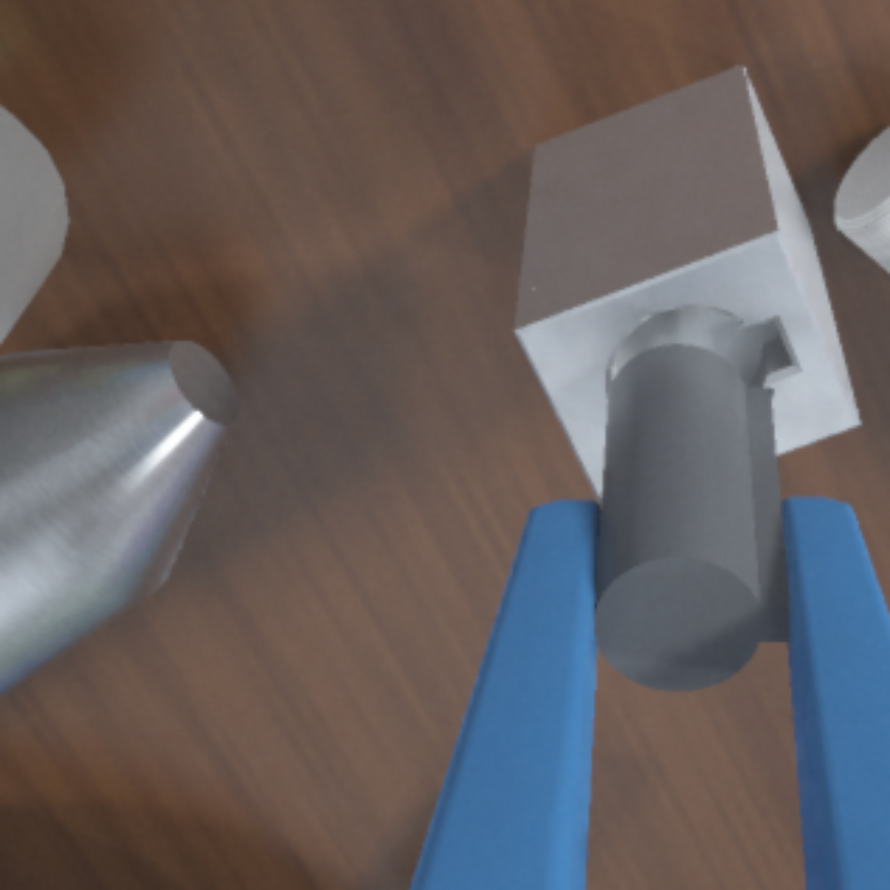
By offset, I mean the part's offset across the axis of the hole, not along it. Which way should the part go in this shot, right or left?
It should go right.
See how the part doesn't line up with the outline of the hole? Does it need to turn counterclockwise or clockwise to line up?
counterclockwise
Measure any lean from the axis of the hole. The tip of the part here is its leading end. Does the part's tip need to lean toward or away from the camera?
It needs to lean away from the camera.
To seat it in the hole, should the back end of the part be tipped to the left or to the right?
right
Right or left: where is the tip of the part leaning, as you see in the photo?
right
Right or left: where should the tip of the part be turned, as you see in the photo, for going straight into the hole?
left
